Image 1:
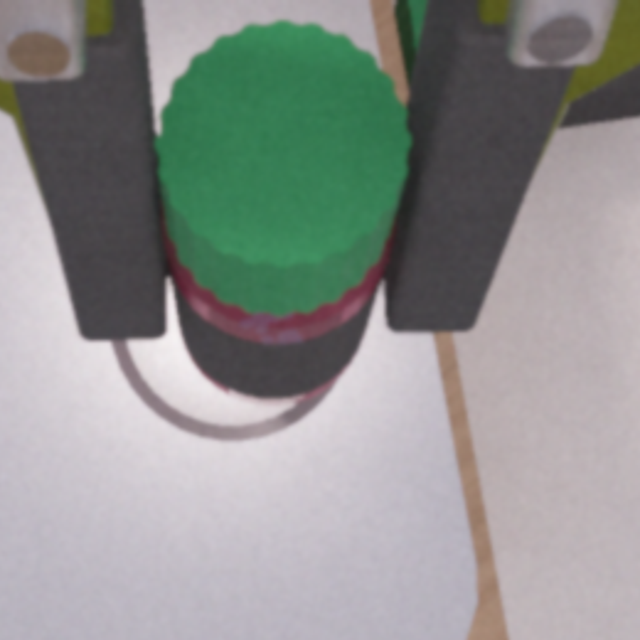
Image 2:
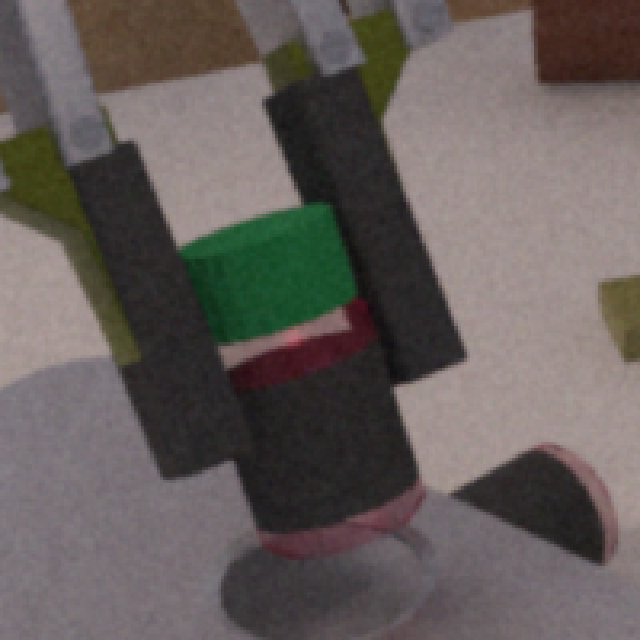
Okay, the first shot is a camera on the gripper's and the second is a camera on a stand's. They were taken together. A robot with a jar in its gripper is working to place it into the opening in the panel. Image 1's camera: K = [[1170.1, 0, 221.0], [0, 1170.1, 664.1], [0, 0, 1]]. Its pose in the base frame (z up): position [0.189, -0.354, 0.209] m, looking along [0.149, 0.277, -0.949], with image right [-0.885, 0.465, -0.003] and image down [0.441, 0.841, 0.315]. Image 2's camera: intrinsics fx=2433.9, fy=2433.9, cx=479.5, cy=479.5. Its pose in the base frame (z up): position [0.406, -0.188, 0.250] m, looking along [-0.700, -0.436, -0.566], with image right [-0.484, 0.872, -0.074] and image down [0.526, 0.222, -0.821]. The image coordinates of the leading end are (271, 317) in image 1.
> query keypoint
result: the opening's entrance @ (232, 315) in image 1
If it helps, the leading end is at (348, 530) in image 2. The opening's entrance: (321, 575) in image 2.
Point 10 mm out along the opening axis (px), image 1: (232, 317)
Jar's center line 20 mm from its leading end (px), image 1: (276, 251)
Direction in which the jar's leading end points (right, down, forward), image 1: [0.02, 0.06, 1.00]
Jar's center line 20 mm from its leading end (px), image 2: (303, 394)
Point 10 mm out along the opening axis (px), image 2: (313, 516)
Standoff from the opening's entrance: 5.5 mm
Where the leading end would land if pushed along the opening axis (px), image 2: (352, 562)
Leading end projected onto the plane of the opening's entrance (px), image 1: (270, 315)

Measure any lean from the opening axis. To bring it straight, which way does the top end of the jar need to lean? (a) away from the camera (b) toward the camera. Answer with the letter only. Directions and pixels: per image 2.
b

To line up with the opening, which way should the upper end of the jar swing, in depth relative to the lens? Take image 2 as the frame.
Toward the lens

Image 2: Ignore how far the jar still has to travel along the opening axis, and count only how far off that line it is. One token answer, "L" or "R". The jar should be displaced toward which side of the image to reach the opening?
L

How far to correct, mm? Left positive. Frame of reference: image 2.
4.4 mm

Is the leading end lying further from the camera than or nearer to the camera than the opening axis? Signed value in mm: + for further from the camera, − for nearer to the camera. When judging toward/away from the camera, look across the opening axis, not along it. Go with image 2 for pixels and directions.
2.0

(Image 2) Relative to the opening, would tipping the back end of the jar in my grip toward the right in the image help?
Yes

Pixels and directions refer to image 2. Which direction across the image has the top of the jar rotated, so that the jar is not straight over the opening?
Left

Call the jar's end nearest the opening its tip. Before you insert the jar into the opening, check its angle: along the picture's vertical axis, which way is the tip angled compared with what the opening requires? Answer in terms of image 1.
Down

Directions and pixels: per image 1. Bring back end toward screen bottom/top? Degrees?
Toward screen bottom, 22°
